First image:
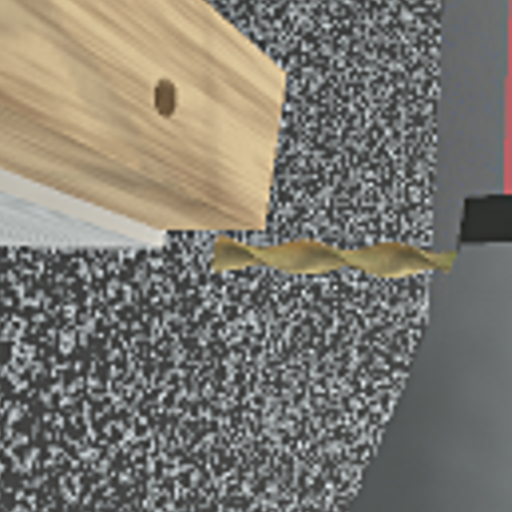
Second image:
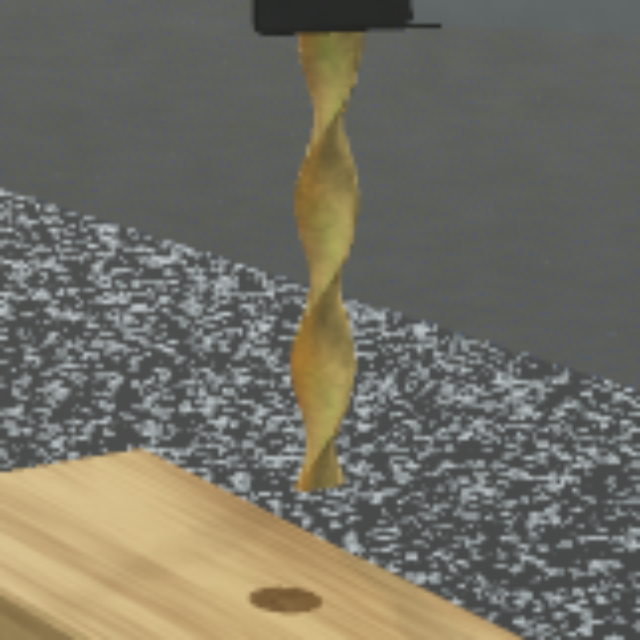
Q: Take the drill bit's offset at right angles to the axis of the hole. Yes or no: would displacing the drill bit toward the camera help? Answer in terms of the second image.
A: Yes
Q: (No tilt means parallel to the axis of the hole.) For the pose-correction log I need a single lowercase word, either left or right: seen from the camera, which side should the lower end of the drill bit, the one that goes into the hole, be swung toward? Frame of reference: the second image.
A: left
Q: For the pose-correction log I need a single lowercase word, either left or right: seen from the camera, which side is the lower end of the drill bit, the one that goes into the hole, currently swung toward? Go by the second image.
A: right
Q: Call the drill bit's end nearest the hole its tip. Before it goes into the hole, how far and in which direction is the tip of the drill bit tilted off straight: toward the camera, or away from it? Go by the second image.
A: 3° toward the camera
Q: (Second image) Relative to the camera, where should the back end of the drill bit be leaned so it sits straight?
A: Toward the camera
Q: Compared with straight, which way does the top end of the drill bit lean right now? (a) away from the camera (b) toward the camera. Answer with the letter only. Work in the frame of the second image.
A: a
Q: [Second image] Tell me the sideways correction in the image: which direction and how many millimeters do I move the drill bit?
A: Left, 2 mm
